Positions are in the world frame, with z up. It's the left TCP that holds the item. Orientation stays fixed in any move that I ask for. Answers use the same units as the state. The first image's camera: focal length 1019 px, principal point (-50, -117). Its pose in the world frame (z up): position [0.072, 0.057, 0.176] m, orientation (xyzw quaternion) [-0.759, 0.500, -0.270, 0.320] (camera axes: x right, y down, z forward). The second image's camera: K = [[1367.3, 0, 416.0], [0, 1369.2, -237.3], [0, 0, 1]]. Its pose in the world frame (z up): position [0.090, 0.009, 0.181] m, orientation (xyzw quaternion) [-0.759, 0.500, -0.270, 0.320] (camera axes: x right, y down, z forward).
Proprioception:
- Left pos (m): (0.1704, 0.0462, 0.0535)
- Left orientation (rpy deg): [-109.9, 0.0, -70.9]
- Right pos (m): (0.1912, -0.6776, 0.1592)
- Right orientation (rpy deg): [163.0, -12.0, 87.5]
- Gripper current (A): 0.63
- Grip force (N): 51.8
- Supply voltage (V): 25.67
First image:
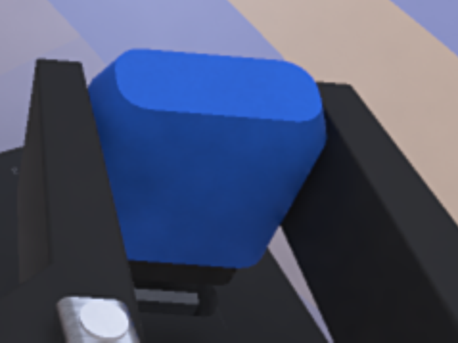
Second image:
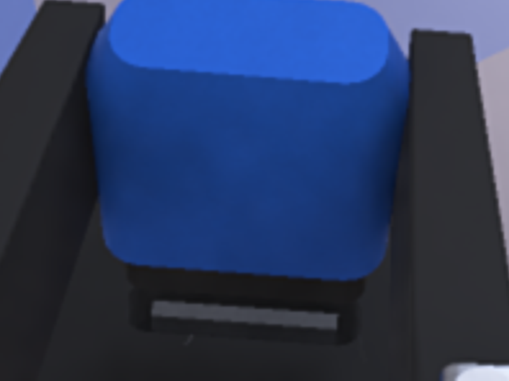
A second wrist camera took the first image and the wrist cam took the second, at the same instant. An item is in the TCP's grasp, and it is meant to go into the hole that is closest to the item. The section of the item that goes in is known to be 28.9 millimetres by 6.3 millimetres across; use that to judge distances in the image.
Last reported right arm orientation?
[163.0, -12.0, 87.5]

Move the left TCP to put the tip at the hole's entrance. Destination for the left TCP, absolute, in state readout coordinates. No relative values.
(0.1704, 0.0463, 0.0440)

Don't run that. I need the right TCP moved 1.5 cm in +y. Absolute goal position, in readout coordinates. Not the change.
(0.1912, -0.6626, 0.1592)
